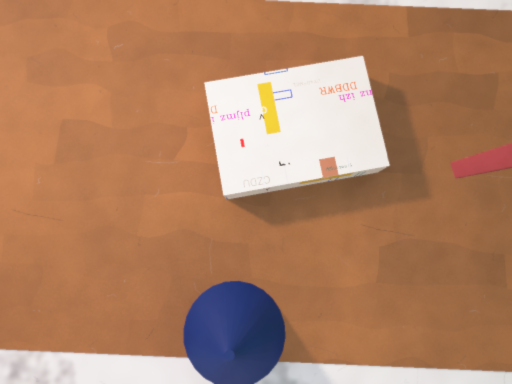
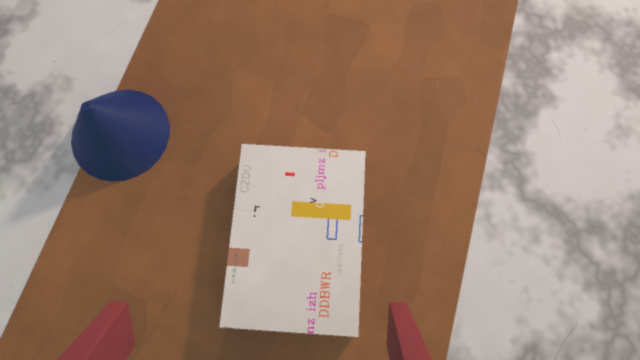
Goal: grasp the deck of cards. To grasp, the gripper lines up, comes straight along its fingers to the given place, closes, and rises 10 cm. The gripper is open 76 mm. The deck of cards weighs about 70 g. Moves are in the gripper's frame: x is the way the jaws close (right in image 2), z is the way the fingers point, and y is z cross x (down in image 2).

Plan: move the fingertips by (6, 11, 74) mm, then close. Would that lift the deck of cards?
Yes.

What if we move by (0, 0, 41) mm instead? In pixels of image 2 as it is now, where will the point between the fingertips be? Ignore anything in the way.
(275, 255)

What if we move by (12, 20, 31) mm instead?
(303, 315)

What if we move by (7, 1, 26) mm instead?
(290, 279)
